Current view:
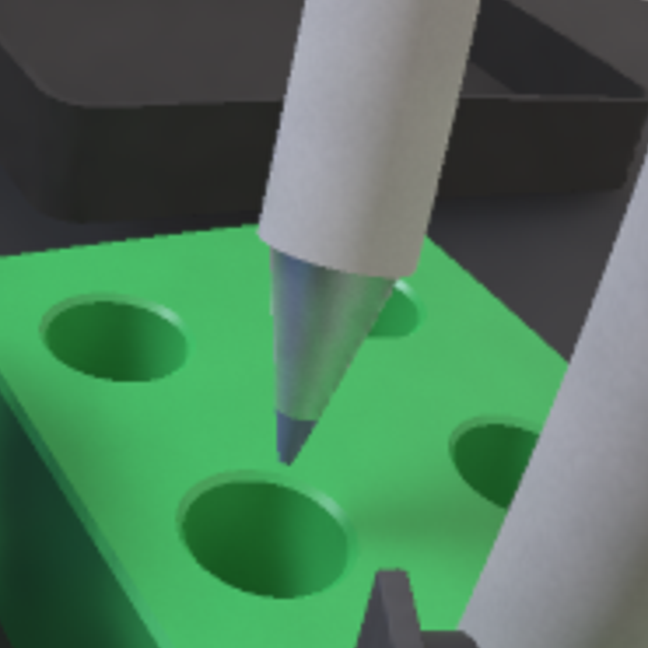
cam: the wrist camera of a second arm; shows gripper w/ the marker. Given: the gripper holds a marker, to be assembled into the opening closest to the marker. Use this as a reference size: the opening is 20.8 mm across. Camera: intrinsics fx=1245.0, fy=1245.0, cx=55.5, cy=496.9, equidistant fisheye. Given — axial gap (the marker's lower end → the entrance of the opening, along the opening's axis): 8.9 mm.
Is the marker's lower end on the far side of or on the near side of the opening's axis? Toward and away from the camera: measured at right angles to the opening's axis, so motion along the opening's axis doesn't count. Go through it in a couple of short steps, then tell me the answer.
Leading end at (285, 461), opening at (268, 530)
Gap along the axis ≈ 8.9 mm
Pushed straight in, it lands at (270, 516)
Its miss has a component of 14.1 px to the far side
Scale that way ≈ 5.33 px/mm
Offset = 14.1 / 5.33 = 2.6 mm
So: Far side
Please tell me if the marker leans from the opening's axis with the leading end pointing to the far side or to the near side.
Near side
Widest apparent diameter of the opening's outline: 170 px
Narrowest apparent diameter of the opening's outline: 112 px
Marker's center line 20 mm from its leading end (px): (324, 303)
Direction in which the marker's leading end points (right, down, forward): [-0.15, 0.88, 0.45]
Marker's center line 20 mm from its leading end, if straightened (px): (322, 321)
